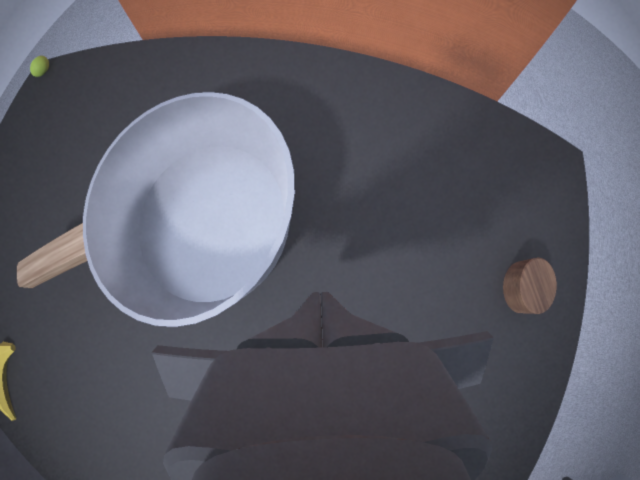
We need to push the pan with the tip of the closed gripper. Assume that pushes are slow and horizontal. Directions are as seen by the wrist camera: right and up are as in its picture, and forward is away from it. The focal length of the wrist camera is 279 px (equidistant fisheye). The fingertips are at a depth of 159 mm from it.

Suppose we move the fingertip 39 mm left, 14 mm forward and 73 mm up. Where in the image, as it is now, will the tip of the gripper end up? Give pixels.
(260, 176)

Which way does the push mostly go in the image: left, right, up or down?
up

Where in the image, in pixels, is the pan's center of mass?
(186, 215)

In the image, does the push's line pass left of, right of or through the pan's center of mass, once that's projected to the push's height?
Right of it

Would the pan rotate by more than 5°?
Yes

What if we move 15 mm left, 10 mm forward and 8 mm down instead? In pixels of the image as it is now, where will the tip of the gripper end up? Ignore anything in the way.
(296, 304)

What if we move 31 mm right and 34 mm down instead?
(371, 348)

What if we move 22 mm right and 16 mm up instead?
(358, 268)

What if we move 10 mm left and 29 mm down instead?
(304, 341)
